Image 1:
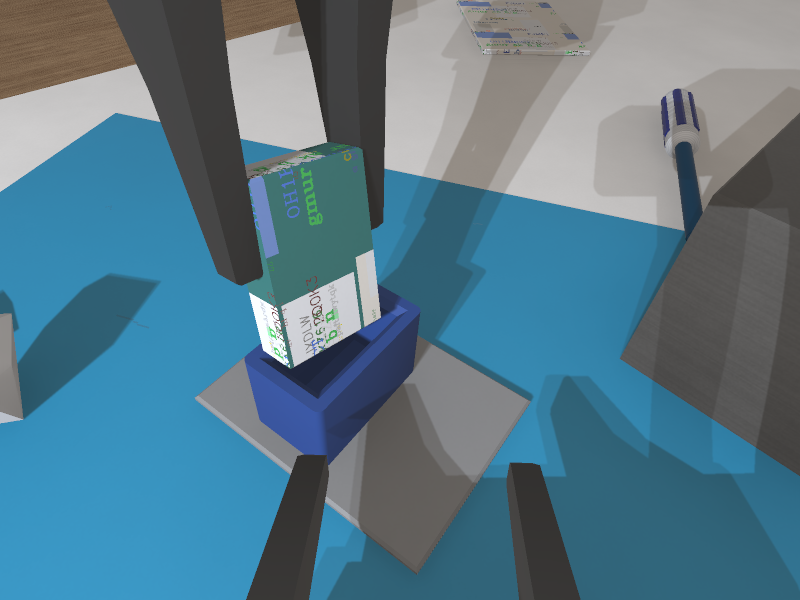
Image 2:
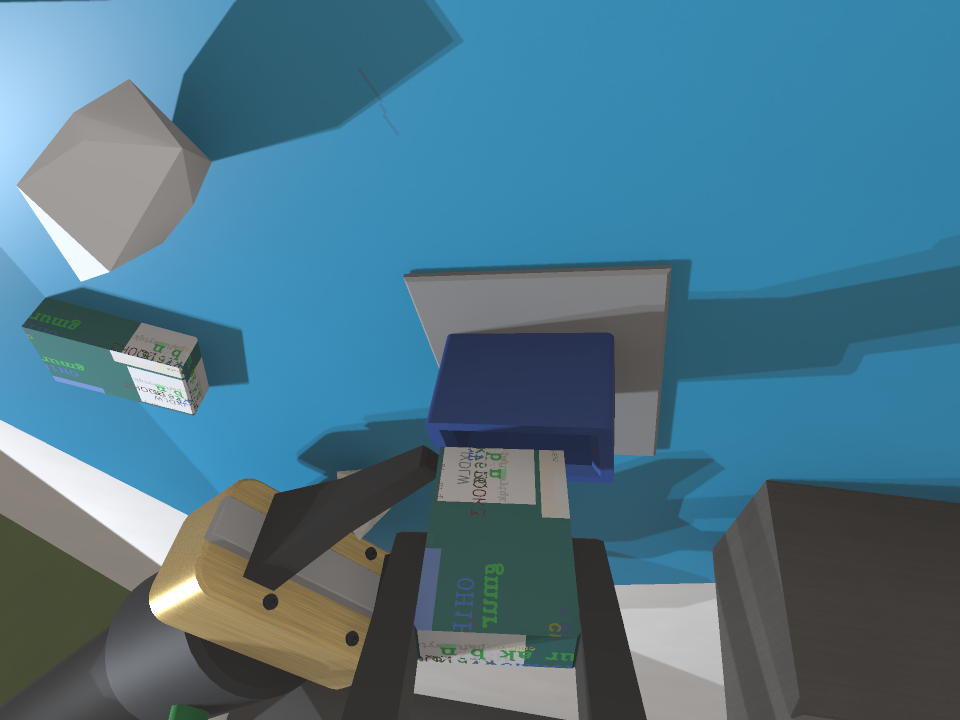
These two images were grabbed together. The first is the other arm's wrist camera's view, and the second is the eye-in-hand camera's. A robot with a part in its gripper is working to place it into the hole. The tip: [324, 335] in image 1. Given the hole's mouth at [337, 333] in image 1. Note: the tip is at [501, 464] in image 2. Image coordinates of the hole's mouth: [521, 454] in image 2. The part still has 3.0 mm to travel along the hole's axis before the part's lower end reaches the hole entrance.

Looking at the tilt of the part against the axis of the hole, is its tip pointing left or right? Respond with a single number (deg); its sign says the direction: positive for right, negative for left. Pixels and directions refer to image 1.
5.1
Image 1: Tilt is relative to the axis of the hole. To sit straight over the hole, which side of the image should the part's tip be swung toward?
Left
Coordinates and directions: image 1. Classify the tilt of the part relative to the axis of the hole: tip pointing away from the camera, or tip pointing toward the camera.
Toward
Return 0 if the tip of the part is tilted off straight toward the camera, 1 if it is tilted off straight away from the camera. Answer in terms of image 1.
0
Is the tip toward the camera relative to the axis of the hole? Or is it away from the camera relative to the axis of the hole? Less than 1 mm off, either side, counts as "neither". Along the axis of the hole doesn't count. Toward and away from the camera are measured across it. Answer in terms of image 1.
Toward
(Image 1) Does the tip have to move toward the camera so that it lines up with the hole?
No
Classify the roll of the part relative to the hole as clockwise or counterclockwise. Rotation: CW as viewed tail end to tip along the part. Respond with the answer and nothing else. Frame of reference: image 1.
Clockwise
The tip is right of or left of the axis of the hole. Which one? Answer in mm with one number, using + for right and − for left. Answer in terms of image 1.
-3.2
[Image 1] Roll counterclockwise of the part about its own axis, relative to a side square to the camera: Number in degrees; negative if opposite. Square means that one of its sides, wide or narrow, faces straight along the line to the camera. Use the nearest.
32.3
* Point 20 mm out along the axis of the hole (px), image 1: [334, 276]
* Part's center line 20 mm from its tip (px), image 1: [311, 262]
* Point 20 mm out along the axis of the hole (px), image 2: [511, 537]
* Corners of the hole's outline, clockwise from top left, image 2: [449, 434], [588, 439], [591, 473], [463, 466]
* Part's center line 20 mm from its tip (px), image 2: [499, 535]
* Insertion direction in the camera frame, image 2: [0.15, -0.78, 0.60]
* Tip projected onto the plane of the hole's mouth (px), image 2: [502, 453]
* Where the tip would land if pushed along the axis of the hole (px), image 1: [325, 343]
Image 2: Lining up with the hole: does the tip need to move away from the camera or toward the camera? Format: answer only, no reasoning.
Toward
